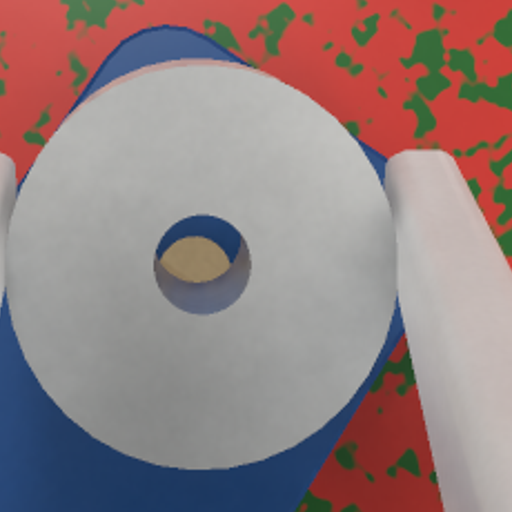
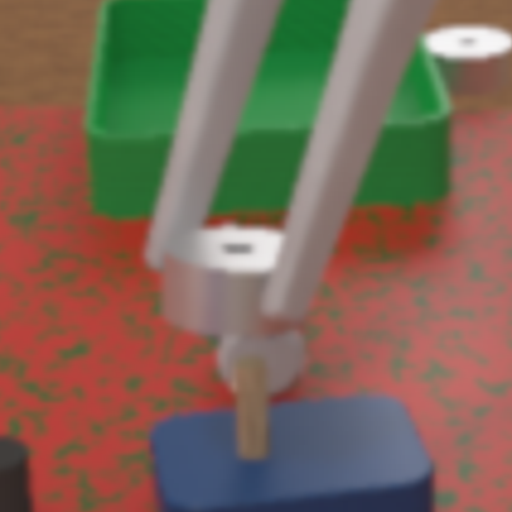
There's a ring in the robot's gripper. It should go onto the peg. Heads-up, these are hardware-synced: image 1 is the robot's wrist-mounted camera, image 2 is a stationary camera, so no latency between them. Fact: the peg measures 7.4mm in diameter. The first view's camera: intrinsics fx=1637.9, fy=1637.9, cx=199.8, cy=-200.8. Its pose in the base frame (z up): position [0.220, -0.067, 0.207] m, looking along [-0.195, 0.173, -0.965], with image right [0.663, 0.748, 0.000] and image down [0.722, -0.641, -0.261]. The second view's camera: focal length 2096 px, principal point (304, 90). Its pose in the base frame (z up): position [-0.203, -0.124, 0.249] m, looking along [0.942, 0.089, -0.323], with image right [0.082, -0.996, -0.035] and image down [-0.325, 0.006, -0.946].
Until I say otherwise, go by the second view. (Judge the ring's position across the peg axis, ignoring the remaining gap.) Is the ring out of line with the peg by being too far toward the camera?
Yes

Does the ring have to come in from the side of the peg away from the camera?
No

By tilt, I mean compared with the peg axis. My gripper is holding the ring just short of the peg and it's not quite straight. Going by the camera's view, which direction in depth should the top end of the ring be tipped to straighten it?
Toward the camera

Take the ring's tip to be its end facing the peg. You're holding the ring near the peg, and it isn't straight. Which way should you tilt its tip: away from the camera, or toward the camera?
away

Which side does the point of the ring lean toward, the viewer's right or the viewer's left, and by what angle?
The viewer's left, 5°

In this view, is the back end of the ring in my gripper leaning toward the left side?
No
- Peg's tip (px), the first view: (194, 274)
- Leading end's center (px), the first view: (197, 237)
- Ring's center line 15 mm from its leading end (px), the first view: (202, 263)
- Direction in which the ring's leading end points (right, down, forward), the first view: [-0.03, 0.12, 0.99]
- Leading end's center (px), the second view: (235, 315)
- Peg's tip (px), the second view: (250, 362)
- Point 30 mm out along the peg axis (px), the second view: (244, 240)
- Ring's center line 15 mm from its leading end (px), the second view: (237, 251)
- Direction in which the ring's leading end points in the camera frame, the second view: [-0.05, 0.98, 0.21]
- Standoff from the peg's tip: 12.9 mm
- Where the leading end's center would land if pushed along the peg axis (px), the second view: (237, 367)
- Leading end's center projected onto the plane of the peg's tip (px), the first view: (197, 237)

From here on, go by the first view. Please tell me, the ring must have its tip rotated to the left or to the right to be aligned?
To the right.

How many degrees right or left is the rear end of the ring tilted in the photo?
2° right.
